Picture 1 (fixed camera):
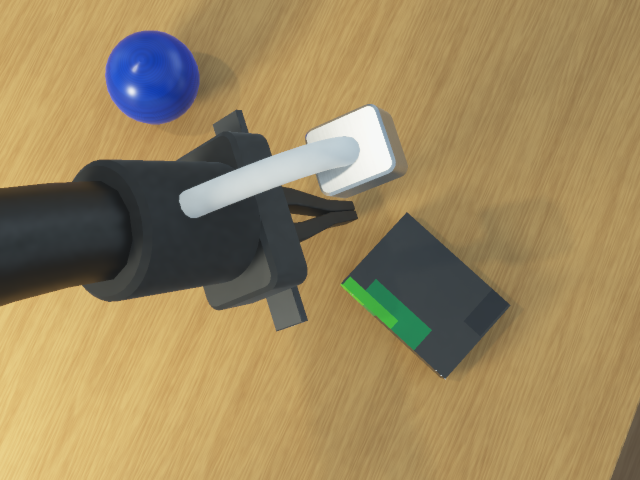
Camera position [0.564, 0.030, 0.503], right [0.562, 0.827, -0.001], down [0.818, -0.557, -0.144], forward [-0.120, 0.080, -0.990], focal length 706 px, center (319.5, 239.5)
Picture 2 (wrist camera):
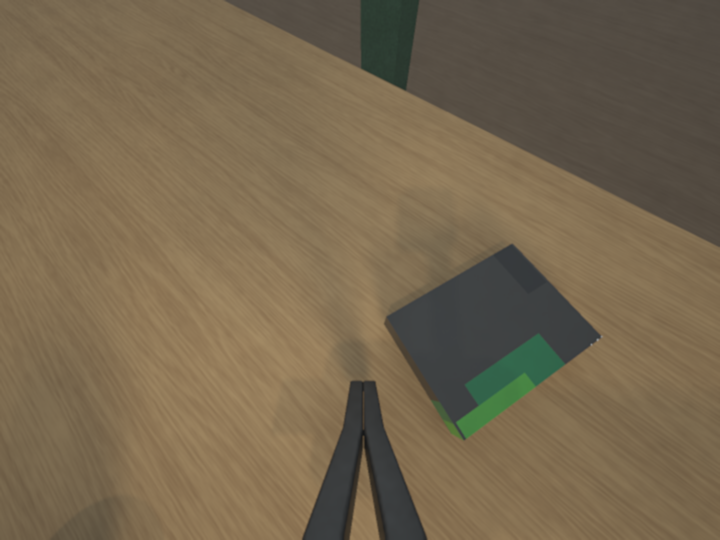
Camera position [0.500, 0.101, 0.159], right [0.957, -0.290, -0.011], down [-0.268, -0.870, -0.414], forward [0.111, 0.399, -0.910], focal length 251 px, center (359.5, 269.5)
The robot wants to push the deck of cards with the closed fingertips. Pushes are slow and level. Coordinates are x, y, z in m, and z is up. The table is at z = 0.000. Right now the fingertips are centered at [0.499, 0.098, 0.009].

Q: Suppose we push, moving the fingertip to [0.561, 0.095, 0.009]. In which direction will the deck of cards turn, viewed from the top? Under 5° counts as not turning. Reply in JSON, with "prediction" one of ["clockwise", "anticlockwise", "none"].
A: {"prediction": "anticlockwise"}

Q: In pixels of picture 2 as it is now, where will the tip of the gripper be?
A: [469, 361]
